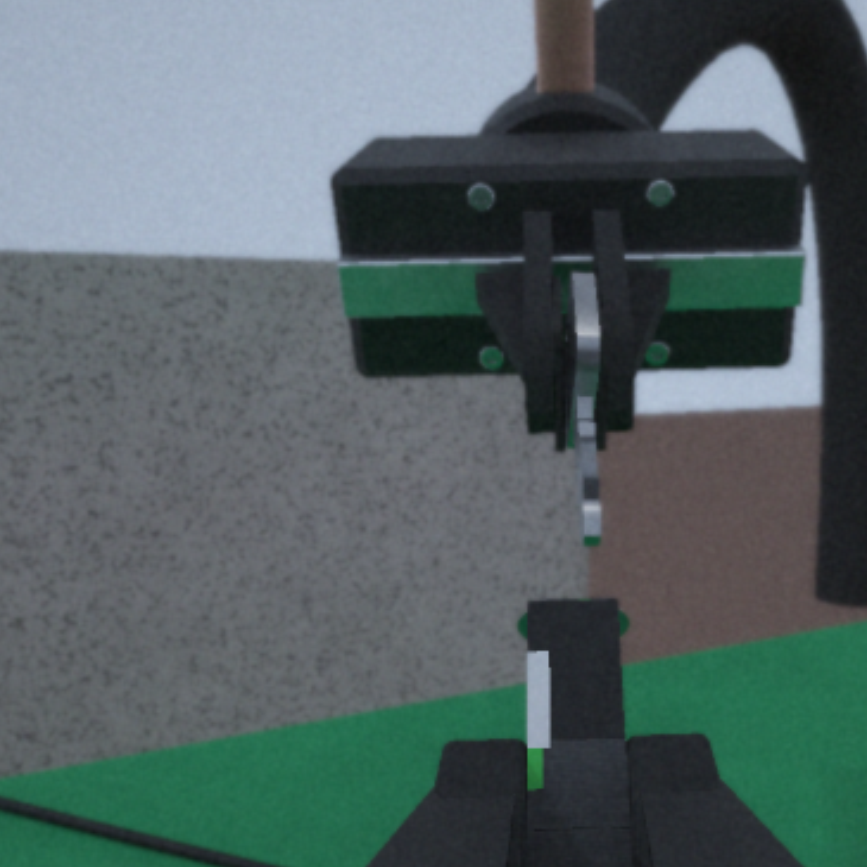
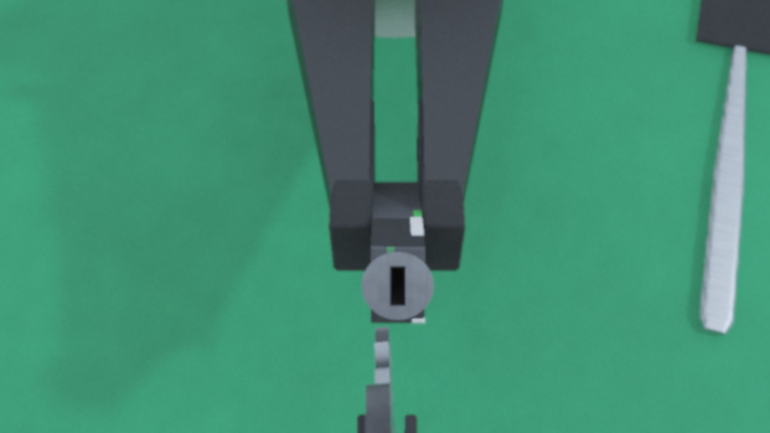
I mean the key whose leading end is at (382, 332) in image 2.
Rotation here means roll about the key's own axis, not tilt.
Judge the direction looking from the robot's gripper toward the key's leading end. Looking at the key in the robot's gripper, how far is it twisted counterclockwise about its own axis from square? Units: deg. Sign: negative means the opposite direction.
5
